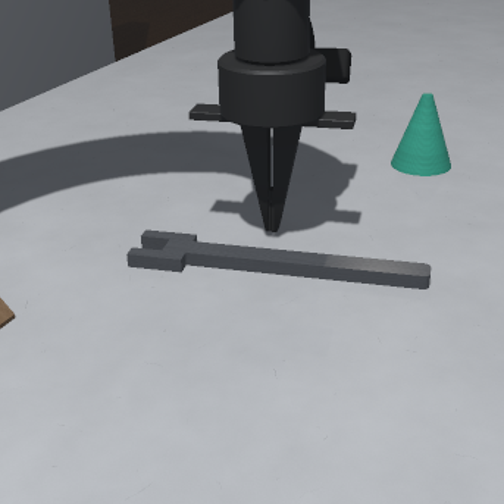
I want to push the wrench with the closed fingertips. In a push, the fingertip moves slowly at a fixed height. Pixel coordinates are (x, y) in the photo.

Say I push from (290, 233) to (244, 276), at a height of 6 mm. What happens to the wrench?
It slides along with almost no turn.
